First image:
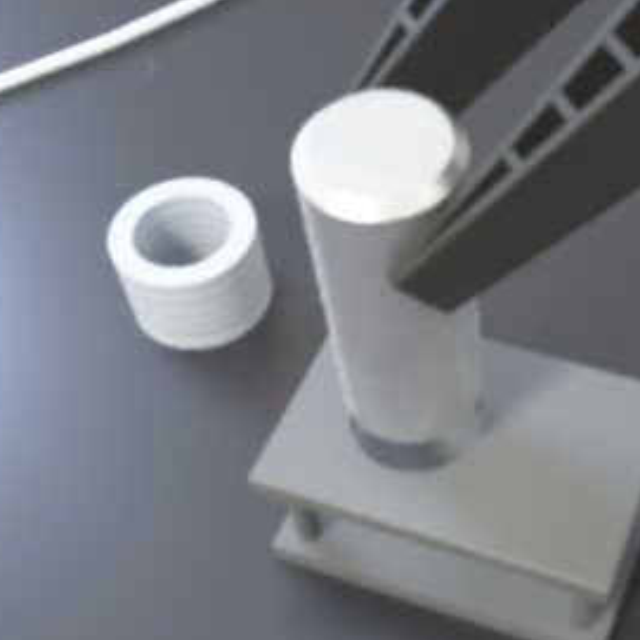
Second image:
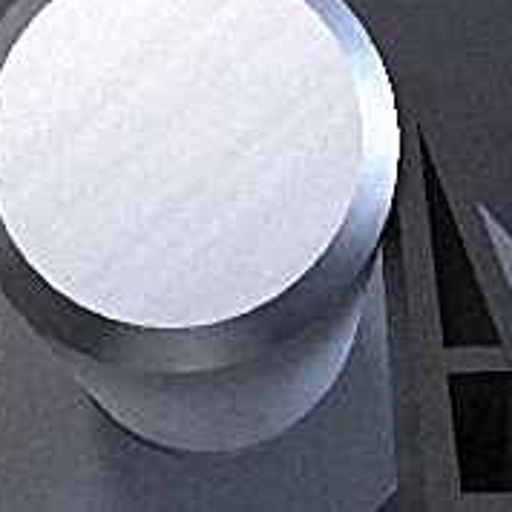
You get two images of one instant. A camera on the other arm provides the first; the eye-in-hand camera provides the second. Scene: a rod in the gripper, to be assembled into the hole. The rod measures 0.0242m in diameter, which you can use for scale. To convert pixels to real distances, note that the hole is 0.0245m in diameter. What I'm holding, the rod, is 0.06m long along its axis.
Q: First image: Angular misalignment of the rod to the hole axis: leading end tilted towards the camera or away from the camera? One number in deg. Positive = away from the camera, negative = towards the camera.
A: +3
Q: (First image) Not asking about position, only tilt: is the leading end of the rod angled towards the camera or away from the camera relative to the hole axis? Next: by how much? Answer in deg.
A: Away, 3°
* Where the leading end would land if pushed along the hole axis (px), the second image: (209, 306)
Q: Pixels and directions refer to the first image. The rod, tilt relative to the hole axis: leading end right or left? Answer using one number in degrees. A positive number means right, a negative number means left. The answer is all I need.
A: 0
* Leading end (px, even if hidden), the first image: (413, 390)
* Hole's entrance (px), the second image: (207, 306)
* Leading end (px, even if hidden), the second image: (210, 296)
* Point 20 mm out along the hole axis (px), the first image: (408, 347)
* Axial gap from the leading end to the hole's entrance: 7.6 mm
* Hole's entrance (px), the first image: (417, 416)
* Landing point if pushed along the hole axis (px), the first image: (416, 415)
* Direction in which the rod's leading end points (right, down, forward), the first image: [0.05, 0.51, 0.86]
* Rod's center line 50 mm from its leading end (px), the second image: (183, 171)
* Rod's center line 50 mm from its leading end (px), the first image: (386, 195)
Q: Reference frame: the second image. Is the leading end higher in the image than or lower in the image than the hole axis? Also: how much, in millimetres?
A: 0.0 mm
